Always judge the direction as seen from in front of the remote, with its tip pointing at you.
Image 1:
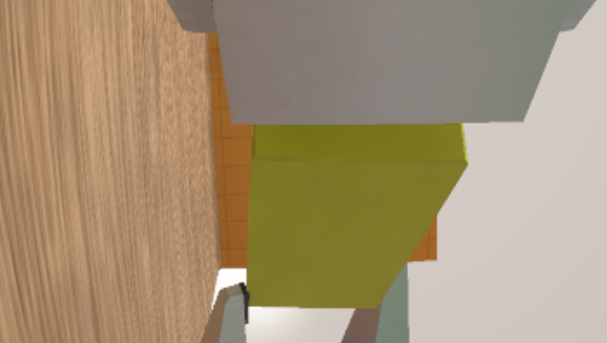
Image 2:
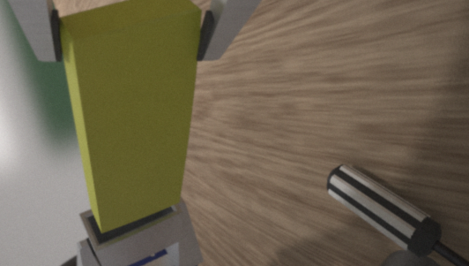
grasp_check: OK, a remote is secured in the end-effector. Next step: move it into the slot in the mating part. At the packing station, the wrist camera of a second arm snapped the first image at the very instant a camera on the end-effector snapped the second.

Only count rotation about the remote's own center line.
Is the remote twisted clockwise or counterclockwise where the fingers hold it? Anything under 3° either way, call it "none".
Clockwise
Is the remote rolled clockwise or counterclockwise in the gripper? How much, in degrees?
Clockwise, 20°
